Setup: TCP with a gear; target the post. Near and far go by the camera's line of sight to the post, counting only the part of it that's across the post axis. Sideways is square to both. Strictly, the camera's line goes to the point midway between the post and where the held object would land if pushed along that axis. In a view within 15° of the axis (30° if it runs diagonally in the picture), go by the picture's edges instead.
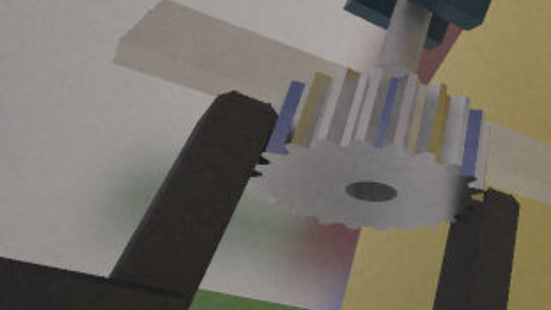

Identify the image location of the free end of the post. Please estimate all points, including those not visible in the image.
(394, 75)

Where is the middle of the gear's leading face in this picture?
(387, 126)

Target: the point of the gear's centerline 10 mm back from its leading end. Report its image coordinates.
(375, 177)

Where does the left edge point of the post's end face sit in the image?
(373, 70)

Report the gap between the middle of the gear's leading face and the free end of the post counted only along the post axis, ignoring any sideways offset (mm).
12 mm

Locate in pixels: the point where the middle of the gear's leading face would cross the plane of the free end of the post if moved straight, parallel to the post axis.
(402, 73)

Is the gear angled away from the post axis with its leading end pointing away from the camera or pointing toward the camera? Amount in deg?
0°
